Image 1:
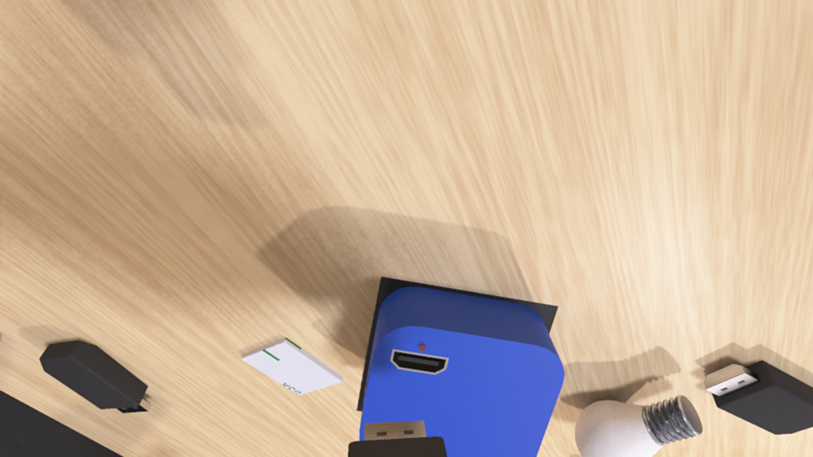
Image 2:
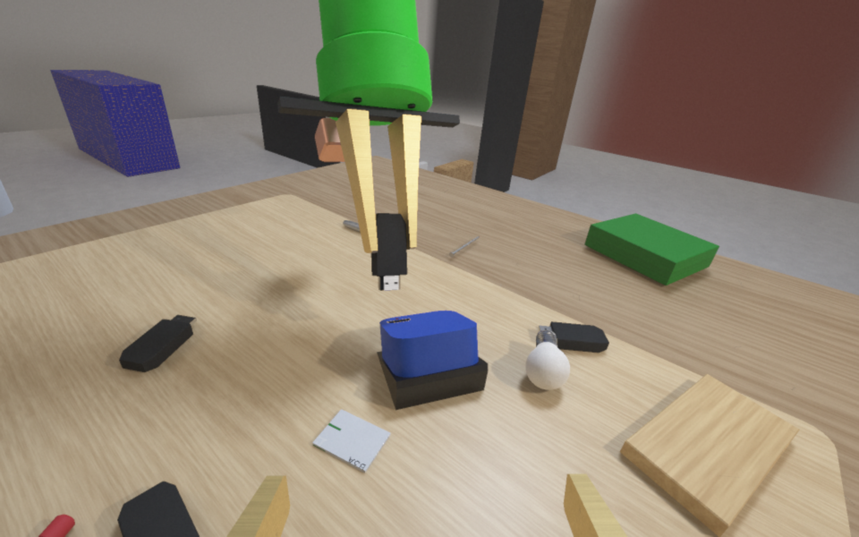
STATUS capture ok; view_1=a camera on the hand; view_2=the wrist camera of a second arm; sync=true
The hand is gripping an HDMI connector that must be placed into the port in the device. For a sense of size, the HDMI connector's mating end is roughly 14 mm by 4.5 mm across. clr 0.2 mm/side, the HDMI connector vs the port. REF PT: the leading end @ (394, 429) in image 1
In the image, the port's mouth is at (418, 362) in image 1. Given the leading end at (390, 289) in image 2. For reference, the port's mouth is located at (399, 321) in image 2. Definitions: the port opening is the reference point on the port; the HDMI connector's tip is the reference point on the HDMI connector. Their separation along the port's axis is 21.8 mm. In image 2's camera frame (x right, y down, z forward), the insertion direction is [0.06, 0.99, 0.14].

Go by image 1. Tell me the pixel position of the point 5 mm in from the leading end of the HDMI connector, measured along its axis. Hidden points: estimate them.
(395, 443)

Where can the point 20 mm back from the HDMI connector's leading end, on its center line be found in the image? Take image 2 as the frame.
(389, 257)

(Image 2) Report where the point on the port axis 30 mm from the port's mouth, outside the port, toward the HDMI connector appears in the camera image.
(395, 275)

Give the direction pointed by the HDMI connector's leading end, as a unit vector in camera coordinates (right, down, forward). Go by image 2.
[0.03, 1.00, 0.02]

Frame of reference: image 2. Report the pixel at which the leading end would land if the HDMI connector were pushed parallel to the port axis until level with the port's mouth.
(392, 323)

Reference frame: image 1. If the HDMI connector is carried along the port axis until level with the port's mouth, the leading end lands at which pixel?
(397, 371)

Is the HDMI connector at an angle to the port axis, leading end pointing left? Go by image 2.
Yes

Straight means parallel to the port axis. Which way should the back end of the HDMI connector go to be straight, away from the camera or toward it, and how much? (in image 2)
Toward the camera, 7 degrees.

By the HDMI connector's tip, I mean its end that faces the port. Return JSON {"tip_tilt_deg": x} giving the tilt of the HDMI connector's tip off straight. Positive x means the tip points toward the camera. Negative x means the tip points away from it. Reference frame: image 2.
{"tip_tilt_deg": 7}

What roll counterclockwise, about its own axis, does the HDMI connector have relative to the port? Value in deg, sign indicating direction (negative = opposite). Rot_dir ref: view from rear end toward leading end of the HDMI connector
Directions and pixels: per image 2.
11

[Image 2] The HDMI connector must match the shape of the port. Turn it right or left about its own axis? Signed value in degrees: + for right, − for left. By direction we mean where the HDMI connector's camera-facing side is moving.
-11

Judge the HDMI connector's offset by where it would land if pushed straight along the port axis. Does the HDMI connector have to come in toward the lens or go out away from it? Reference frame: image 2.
out

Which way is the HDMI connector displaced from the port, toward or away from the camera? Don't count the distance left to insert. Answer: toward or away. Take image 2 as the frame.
toward

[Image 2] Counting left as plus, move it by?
-4.2 mm

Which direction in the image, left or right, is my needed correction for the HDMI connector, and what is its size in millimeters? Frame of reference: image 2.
Right, 4.2 mm
